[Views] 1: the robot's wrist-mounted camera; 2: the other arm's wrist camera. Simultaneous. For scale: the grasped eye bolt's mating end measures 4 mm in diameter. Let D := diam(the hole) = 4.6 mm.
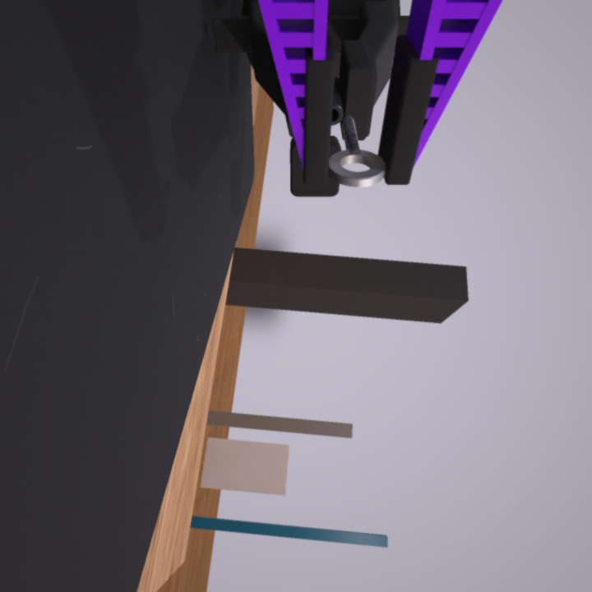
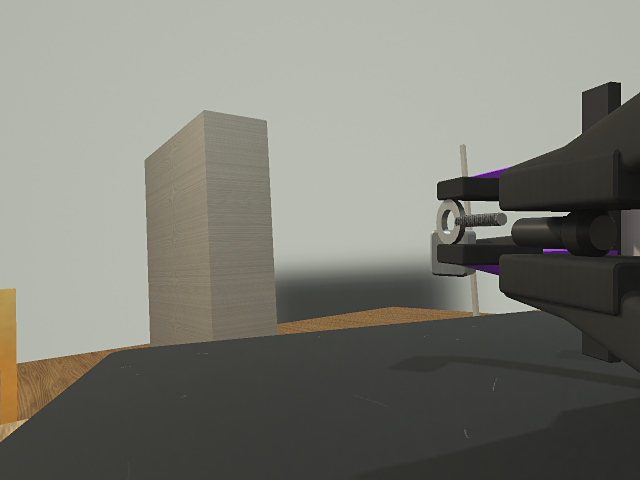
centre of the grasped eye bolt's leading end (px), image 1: [347, 122]
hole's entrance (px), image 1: [332, 115]
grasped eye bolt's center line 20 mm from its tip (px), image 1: [353, 153]
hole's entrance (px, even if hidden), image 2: [522, 232]
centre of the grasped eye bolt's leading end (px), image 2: [501, 219]
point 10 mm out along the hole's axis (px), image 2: [497, 232]
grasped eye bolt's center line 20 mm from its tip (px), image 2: [463, 221]
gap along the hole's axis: 12.8 mm
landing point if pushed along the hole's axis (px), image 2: [533, 217]
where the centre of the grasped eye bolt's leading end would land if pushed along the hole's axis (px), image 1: [344, 105]
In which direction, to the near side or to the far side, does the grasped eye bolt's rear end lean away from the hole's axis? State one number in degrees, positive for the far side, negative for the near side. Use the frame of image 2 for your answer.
0
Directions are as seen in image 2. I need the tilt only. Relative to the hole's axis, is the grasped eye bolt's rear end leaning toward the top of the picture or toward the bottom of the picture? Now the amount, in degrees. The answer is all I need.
0 deg
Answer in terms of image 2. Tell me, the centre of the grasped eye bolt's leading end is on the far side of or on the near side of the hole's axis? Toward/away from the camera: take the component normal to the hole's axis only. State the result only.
far side
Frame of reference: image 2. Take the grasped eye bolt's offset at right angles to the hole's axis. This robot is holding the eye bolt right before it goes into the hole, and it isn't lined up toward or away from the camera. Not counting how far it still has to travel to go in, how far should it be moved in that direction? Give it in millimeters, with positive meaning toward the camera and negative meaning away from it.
+3.5 mm
